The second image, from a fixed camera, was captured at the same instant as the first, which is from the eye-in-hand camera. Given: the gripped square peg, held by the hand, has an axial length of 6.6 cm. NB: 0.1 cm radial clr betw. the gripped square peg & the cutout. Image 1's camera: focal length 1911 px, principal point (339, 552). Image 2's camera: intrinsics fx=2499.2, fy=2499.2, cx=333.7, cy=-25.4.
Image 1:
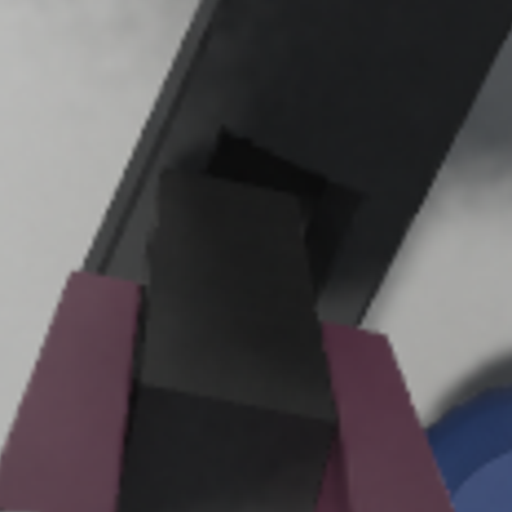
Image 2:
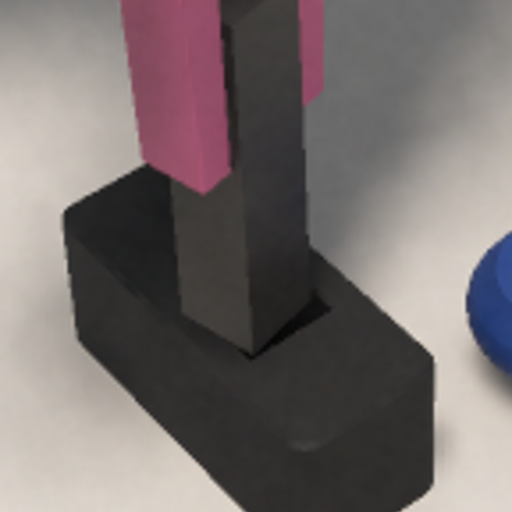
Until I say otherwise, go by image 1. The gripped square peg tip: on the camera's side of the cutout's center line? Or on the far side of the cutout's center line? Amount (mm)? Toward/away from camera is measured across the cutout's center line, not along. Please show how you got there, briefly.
Image 1: tip at (215, 247), cutout at (261, 234)
Image 2: tip at (246, 306), cutout at (260, 302)
Let g be the gap along the axis, d the offset away from image 1's camera, and s the offset to the right in image 1
s ≈ -4.9 mm
In image 1 it looks 0.9 mm out along the axis: 0.26 g + 0.96 d + 0.04 s = 0.9
In image 2 it looks -0.5 mm out along the axis: 0.68 g - 0.33 d + 0.65 s = -0.5
Solving: g = 4.0 mm, d = 0.1 mm
=> Far side, 0.1 mm

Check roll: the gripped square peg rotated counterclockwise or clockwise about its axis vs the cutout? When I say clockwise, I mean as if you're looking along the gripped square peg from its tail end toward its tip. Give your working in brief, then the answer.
Across its tip, its midline runs from (148, 233) to (282, 261)
Matched to the cutout, that would run from (153, 218) to (277, 275)
So it's rolled about 13° counterclockwise
=> Counterclockwise

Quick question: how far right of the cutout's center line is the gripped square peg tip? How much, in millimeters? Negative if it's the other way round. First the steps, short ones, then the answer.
Tip at (215, 247), cutout at (261, 234)
Gap along the axis ≈ 4.0 mm
Pushed straight in, it lands at (215, 236)
Its miss has a component of 46.2 px left
Scale that way ≈ 9.44 px/mm
Offset = 46.2 / 9.44 = 4.9 mm
=> -4.9

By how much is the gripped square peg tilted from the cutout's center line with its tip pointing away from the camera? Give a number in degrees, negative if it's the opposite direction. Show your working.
If it were straight, the gripped square peg would be seen about 15° from end-on
It's seen about 15° from end-on
Its tail end leans 15 - 15 = 0°
=> 0
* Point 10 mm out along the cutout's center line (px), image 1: (264, 260)
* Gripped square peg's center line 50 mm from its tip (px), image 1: (217, 416)
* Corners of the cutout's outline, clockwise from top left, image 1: (224, 131), (363, 198), (297, 332), (160, 269)
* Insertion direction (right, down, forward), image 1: [-0.06, -0.41, 0.91]
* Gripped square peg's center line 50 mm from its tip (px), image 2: (231, 65)
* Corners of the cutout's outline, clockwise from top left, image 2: (188, 297), (269, 249), (332, 307), (250, 357)
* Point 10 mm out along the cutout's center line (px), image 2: (257, 258)
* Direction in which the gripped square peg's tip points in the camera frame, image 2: [0.02, 0.77, 0.64]
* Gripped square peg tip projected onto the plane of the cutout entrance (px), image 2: (247, 324)
